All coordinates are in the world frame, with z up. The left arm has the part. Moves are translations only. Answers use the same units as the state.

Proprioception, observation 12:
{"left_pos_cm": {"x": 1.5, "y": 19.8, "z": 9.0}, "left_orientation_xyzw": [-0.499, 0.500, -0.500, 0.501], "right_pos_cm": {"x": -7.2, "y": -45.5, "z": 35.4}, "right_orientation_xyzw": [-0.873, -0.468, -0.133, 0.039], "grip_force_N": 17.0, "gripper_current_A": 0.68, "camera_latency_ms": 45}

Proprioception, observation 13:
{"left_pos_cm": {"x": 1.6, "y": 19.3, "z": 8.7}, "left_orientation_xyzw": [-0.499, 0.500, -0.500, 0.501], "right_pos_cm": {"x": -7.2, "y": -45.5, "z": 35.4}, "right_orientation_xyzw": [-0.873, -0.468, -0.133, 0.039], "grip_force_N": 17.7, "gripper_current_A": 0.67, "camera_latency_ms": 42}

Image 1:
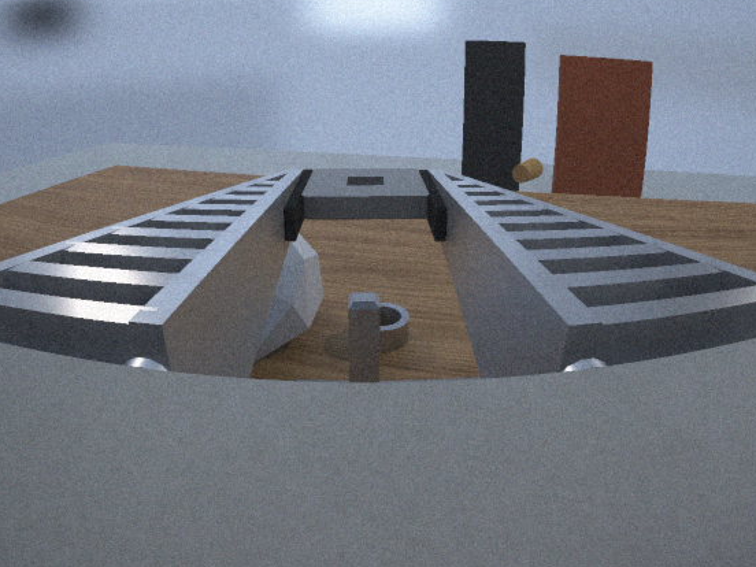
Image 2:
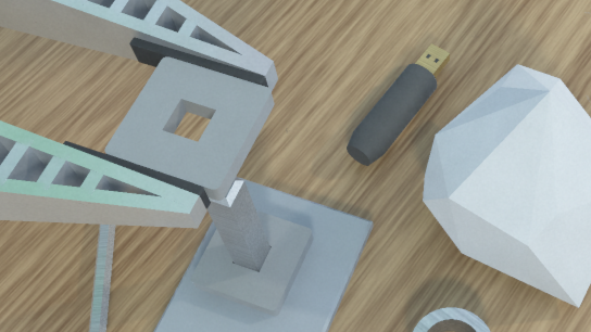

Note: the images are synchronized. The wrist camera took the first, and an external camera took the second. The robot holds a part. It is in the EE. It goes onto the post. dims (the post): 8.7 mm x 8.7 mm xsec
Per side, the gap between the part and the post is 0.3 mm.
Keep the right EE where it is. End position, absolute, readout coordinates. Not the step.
{"x": -7.2, "y": -45.5, "z": 35.4}
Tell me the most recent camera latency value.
42 ms
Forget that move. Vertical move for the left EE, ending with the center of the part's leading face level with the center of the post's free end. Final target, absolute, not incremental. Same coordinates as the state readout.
{"x": 1.6, "y": 19.3, "z": 5.9}
